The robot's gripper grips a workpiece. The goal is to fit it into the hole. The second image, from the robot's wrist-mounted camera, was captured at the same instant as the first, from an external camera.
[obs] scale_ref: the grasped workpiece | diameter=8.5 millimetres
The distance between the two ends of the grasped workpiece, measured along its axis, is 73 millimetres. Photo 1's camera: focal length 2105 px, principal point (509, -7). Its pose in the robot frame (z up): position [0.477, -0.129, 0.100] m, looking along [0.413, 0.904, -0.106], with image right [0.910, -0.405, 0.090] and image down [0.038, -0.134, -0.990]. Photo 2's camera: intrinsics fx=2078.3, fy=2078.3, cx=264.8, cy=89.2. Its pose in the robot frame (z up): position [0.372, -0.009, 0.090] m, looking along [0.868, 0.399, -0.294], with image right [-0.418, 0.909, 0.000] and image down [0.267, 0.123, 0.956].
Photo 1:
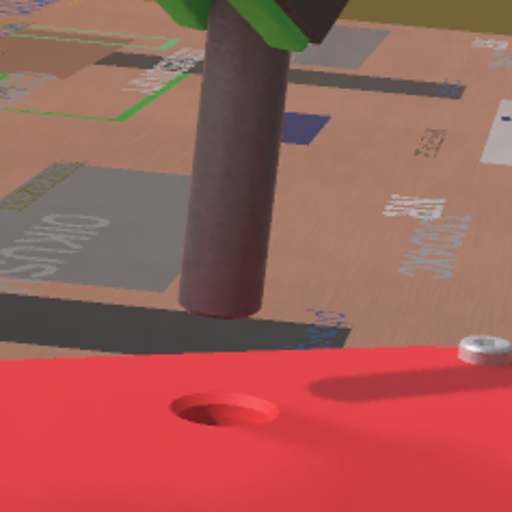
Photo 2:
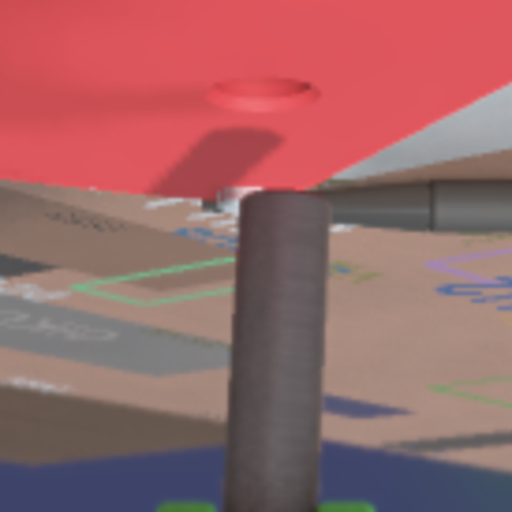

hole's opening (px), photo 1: (224, 409)
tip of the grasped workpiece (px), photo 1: (219, 307)
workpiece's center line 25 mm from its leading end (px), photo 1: (246, 64)
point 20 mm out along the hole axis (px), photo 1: (239, 214)
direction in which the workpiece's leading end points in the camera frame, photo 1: [-0.13, 0.98, 0.14]
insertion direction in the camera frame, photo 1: [-0.09, 0.99, 0.11]
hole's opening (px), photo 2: (262, 94)
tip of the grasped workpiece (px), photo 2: (285, 199)
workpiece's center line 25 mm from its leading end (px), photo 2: (271, 474)
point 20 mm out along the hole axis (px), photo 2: (262, 306)
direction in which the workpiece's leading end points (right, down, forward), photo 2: [0.05, -0.95, 0.29]
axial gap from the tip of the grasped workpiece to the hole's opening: 10.0 mm
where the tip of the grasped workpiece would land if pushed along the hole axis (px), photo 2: (285, 95)
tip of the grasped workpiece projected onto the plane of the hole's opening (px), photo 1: (211, 403)

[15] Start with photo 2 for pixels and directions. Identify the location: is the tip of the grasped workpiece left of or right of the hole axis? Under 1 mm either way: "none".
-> right

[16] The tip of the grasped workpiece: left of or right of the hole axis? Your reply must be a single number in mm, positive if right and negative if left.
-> 2.1

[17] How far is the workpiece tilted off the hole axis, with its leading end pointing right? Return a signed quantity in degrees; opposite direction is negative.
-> 3

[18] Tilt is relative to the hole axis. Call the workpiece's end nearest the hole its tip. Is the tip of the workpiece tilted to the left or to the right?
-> The tip is tilted to the right.

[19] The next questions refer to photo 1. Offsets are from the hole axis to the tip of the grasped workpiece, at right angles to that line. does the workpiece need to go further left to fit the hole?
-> no

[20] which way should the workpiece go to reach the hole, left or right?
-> right
